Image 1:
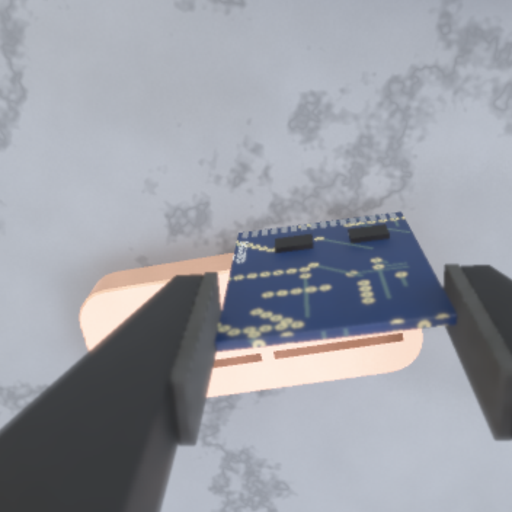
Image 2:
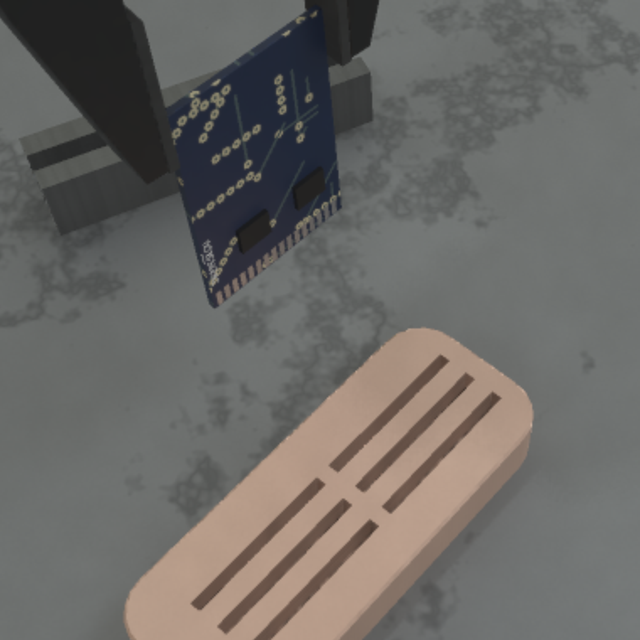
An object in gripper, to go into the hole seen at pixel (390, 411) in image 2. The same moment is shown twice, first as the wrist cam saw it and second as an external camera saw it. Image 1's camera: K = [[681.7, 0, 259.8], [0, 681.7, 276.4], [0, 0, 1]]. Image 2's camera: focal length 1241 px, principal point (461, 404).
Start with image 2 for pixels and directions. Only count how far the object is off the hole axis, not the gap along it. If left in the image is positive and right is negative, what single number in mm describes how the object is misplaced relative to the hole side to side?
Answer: +18.7 mm
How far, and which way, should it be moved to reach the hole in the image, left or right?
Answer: 18.7 mm right
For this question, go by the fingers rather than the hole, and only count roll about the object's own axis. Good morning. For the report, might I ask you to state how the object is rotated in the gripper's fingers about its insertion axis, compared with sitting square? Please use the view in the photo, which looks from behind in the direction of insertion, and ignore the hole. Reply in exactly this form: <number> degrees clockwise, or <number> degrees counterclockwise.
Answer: 5 degrees counterclockwise
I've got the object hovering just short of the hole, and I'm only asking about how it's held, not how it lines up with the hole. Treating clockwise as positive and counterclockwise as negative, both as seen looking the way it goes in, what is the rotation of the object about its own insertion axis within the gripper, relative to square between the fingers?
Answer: -5°
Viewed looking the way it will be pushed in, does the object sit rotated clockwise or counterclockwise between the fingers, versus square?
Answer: counterclockwise
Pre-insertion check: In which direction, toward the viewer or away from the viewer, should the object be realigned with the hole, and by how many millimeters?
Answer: Toward the viewer, 22.2 mm
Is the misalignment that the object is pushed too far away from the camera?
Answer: Yes
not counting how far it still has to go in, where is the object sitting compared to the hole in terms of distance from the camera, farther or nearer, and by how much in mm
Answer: farther, 22.2 mm
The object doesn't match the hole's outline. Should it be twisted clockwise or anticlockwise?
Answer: anticlockwise
